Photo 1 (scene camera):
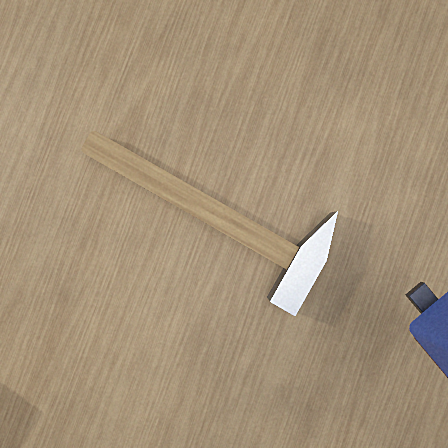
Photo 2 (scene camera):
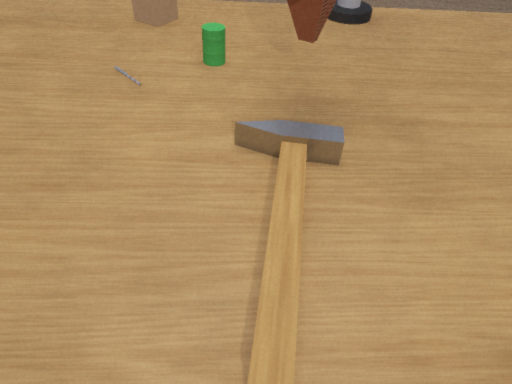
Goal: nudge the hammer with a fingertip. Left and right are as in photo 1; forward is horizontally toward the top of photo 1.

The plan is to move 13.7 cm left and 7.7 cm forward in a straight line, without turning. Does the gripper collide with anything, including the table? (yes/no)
no
